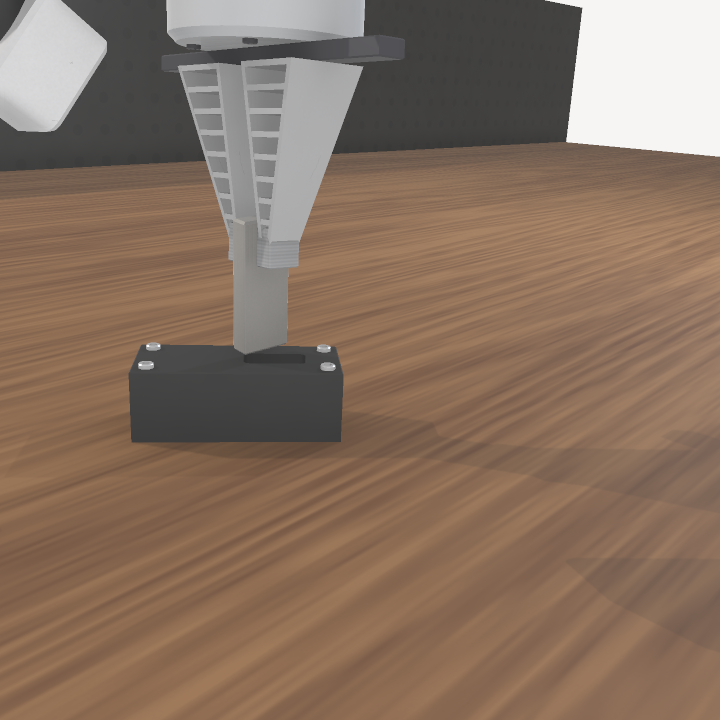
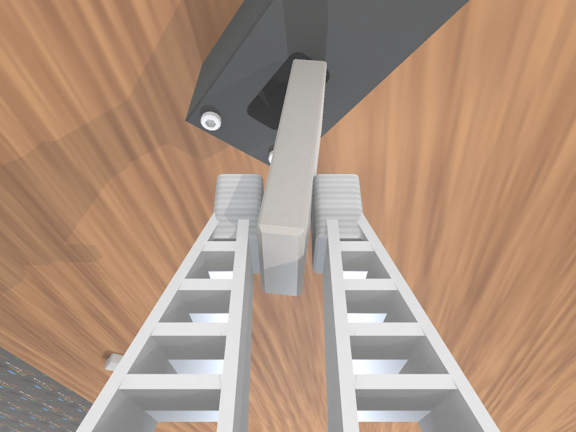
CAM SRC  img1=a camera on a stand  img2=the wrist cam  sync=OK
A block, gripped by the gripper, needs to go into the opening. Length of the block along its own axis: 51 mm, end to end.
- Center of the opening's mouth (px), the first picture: (274, 358)
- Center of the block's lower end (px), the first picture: (260, 347)
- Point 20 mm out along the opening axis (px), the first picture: (275, 308)
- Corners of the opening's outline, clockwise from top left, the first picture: (243, 353), (305, 354), (306, 363), (243, 363)
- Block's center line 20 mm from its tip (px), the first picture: (260, 298)
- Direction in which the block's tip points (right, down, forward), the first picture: [-0.05, 0.92, 0.39]
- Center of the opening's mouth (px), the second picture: (286, 94)
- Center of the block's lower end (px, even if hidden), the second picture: (308, 95)
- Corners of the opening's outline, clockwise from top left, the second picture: (296, 48), (334, 74), (278, 132), (242, 112)
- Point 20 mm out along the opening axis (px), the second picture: (280, 148)
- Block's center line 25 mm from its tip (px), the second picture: (297, 164)
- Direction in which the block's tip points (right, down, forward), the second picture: [0.12, -0.75, 0.65]
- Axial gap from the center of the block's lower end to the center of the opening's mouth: 3.6 mm
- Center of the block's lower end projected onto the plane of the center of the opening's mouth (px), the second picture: (309, 86)
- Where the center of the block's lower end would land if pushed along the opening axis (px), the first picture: (260, 355)
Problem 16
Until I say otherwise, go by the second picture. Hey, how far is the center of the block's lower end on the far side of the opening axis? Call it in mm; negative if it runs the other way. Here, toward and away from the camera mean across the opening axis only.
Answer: -2.9
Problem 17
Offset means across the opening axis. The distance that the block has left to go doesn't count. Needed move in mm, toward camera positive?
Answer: -2.9 mm
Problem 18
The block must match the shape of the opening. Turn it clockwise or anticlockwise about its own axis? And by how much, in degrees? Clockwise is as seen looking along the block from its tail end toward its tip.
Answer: Clockwise, 36 degrees
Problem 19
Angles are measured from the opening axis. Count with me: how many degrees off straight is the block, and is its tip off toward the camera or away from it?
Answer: 3 degrees, away from the camera.
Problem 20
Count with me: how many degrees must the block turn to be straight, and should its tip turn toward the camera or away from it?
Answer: 3 degrees, toward the camera.
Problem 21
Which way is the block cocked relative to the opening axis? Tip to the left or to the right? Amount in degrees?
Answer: Right, 4 degrees
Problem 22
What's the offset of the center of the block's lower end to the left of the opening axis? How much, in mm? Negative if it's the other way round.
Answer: -5.5
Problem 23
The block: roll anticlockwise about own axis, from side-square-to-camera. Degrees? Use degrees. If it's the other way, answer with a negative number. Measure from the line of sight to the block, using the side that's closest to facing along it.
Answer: 6
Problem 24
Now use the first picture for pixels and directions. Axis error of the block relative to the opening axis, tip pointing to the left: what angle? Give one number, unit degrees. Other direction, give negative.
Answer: 0
